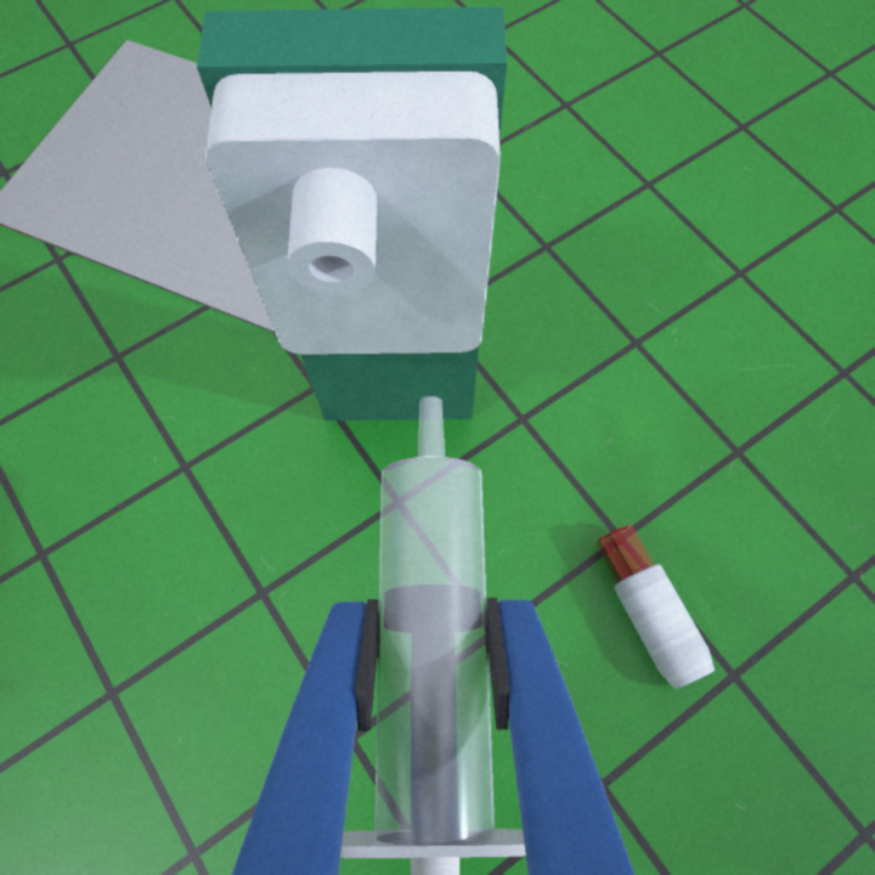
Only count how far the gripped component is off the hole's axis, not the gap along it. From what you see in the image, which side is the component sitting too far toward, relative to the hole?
The right
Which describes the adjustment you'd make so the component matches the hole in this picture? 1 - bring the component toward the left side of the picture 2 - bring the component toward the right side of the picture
1
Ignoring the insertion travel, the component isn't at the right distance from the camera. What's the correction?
Bring it closer to the camera.
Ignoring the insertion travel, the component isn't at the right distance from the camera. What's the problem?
It's too far from the camera.
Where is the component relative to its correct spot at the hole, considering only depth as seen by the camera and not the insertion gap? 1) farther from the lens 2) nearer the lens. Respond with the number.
1
